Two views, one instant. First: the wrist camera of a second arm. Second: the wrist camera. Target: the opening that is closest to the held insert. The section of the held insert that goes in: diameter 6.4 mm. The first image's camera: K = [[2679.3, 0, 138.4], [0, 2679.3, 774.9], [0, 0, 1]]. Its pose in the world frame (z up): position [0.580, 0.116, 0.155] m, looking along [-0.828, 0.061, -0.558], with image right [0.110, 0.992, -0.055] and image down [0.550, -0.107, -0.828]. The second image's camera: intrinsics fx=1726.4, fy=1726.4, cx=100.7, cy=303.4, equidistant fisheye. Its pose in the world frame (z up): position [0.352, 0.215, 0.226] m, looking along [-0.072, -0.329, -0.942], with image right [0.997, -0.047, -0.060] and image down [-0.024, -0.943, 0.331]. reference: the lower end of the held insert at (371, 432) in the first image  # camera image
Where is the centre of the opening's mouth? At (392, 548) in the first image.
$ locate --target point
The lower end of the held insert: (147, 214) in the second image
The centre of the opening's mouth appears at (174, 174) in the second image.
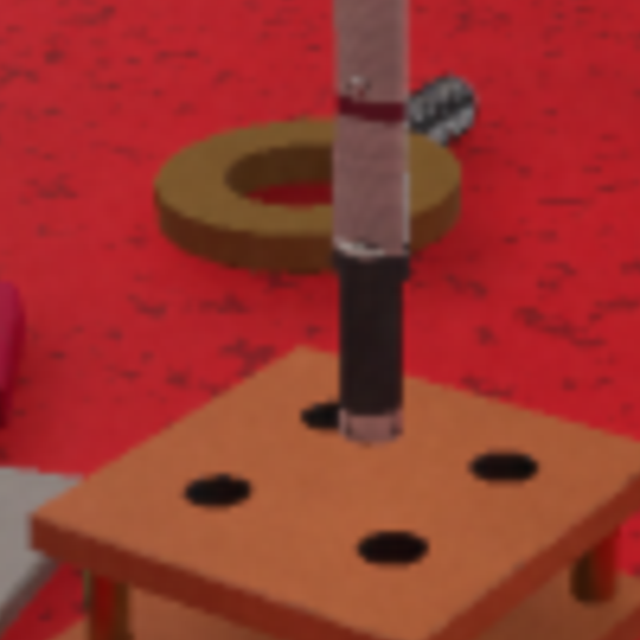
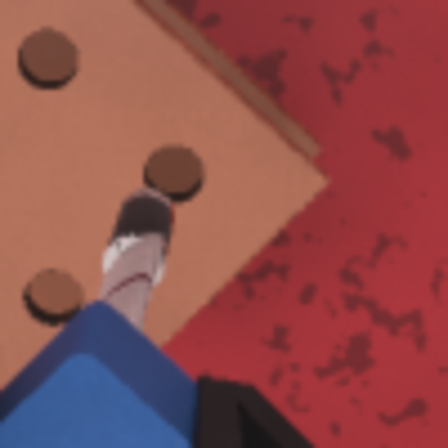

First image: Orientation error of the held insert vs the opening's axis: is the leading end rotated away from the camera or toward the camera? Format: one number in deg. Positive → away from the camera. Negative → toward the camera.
-2

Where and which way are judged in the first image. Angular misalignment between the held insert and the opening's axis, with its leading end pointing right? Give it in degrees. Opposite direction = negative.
0

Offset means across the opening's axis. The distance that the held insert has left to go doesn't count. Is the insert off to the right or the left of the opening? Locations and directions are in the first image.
It's off to the left.

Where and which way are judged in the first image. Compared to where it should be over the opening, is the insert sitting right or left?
left
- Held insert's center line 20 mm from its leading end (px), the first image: (370, 240)
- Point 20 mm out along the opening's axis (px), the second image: (170, 221)
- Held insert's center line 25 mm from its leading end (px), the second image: (129, 280)
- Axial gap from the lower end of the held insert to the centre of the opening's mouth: 11.7 mm
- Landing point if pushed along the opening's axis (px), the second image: (150, 187)
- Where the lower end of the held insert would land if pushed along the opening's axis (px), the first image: (372, 535)

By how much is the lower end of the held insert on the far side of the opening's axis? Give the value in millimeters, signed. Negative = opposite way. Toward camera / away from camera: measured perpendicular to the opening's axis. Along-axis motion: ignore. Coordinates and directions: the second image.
+1.9
